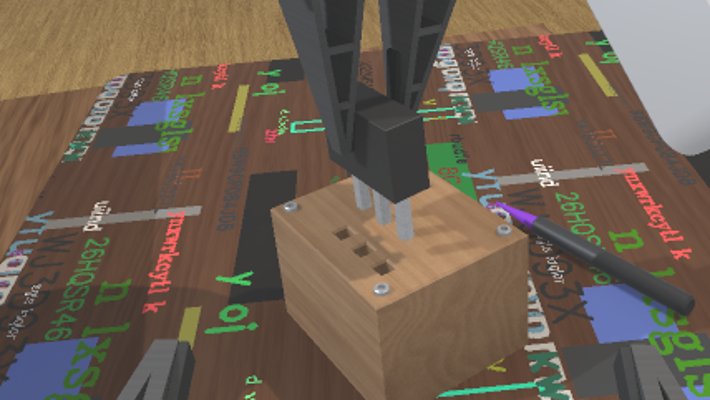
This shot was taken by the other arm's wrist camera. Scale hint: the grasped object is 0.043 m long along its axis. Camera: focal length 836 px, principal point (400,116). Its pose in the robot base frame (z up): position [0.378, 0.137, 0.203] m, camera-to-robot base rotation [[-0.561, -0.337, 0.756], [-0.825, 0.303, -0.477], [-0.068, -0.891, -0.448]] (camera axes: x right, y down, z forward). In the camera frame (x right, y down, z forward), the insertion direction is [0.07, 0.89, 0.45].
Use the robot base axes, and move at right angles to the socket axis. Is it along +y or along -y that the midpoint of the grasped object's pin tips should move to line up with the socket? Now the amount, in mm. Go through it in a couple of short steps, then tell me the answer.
Move right ≈ -7.5 mm, along [-0.49, -0.87, 0.00]
Move farther from the camera ≈ -4.5 mm, along [0.87, -0.49, 0.00]
y: -7.5 × -0.87 + -4.5 × -0.49 = 8.7 mm
=> +y, 8.7 mm
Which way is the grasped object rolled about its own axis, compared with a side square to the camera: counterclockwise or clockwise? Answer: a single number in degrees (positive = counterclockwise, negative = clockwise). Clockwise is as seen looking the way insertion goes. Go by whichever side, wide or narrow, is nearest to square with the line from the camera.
30
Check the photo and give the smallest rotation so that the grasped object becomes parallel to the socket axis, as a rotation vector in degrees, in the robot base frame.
[2, -1, 0]
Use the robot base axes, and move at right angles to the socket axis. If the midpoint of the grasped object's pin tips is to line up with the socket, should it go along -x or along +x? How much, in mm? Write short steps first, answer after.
Move right ≈ -7.5 mm, along [-0.49, -0.87, 0.00]
Move farther from the camera ≈ -4.5 mm, along [0.87, -0.49, 0.00]
x: -7.5 × -0.49 + -4.5 × 0.87 = -0.2 mm
=> -x, 0.2 mm
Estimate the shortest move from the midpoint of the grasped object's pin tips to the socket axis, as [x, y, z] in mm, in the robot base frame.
[-0.3, 8.8, 0.0]
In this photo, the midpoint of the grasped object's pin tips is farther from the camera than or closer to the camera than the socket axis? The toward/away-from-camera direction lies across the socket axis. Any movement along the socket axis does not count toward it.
Farther
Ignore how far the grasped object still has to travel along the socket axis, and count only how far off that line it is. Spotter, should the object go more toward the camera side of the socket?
Yes
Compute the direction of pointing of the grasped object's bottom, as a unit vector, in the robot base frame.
[-0.02, -0.03, -1.00]
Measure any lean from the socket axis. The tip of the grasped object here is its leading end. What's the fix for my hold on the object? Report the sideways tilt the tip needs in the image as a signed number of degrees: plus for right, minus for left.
-2°
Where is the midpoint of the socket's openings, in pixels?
(363,249)
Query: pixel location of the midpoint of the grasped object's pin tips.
(384,221)
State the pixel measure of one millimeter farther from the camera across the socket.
1.8
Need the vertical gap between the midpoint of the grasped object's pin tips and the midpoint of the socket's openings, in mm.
6.7 mm
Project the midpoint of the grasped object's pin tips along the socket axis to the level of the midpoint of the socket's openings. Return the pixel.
(386,238)
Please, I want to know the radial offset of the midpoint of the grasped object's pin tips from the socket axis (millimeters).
8.8 mm
